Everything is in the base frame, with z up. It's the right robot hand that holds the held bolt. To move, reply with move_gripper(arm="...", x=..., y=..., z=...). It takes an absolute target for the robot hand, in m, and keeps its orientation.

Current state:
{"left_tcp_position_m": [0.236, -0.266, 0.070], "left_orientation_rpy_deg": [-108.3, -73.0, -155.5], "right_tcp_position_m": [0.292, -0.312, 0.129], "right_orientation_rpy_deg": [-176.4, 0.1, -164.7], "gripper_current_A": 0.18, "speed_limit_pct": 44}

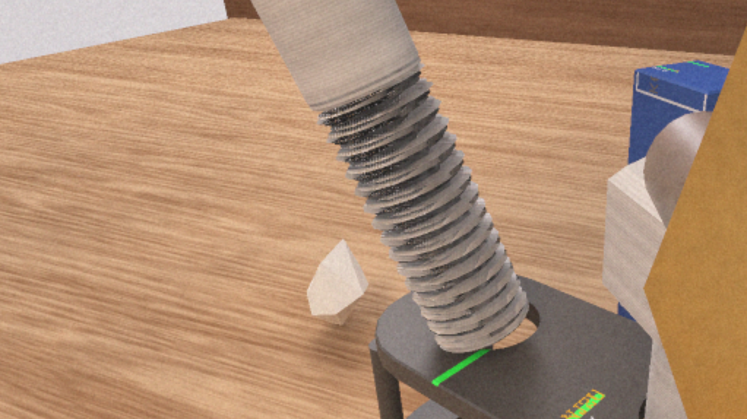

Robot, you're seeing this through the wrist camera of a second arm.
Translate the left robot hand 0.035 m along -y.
move_gripper(arm="left", x=0.236, y=-0.301, z=0.070)
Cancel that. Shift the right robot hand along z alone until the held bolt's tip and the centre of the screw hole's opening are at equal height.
move_gripper(arm="right", x=0.292, y=-0.312, z=0.126)
